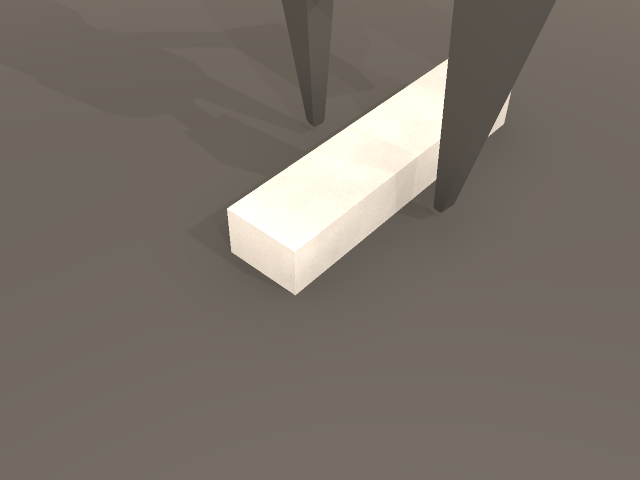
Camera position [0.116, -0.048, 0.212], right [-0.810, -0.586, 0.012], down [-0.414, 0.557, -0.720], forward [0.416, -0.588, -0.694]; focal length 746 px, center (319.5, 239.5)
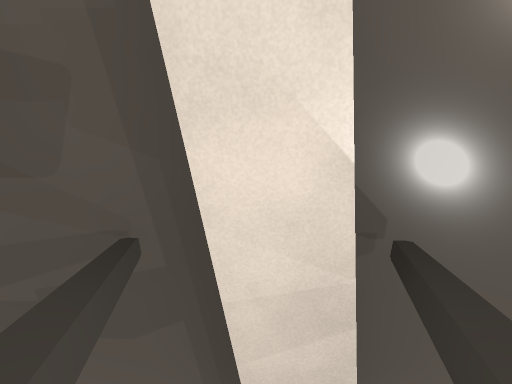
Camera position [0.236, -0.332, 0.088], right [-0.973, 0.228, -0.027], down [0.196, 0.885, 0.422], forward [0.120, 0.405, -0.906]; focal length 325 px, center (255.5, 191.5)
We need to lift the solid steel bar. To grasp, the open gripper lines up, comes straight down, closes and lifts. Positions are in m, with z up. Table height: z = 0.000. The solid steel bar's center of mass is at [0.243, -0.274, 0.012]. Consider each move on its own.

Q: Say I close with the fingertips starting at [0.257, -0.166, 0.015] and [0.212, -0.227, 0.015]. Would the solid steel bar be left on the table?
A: Yes

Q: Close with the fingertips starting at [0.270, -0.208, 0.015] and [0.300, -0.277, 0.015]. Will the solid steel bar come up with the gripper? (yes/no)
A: no
